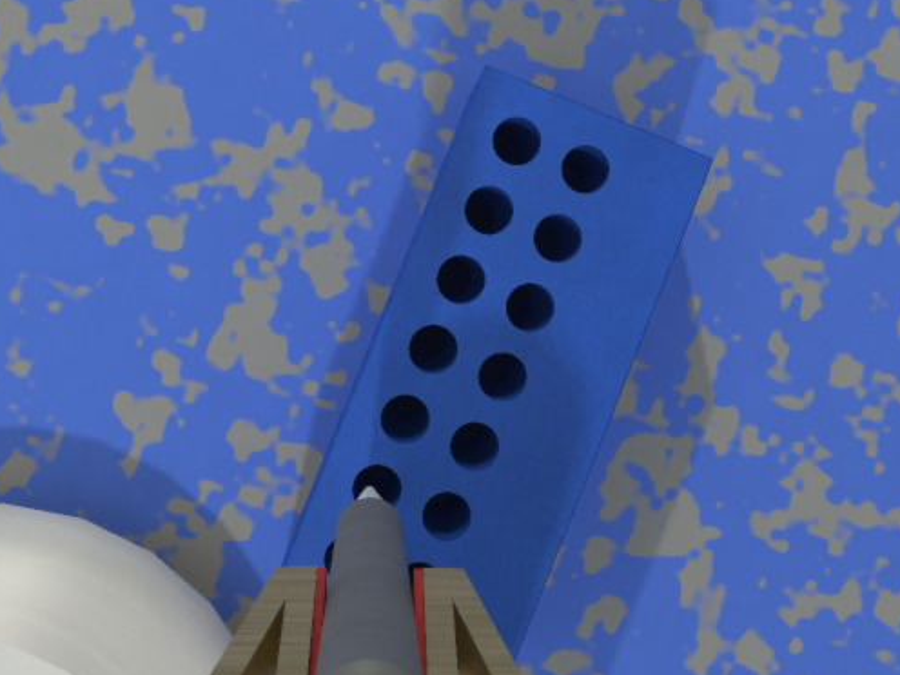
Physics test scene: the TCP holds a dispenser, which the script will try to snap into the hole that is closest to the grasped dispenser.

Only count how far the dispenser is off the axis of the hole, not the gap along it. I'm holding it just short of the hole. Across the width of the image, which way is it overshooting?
To the left.
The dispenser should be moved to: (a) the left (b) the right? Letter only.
b
